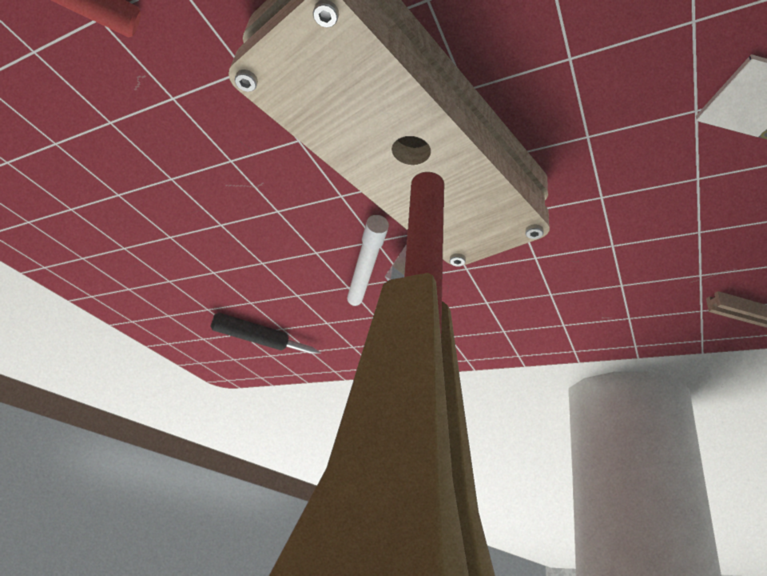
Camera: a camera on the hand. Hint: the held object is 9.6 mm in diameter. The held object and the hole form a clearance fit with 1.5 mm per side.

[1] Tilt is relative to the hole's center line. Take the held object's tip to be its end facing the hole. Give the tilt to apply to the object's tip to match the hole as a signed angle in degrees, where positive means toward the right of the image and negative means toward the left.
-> +2°
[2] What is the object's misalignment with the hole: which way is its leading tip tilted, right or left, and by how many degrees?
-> Left, 2 degrees
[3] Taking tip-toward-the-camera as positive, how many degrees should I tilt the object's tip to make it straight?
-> 5 degrees
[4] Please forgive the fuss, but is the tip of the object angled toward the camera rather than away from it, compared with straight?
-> No
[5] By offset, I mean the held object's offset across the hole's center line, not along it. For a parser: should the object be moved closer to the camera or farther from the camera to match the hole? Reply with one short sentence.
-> It should be moved farther from the camera.
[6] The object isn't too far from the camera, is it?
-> No, it isn't.
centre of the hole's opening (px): (411, 150)
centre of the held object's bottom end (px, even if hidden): (427, 182)
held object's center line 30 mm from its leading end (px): (423, 262)
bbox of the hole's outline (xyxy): [391, 135, 431, 165]
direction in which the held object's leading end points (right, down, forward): [0.08, -0.81, 0.58]
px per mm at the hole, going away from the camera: 2.3
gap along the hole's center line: 20.2 mm
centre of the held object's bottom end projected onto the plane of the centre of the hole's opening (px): (433, 132)
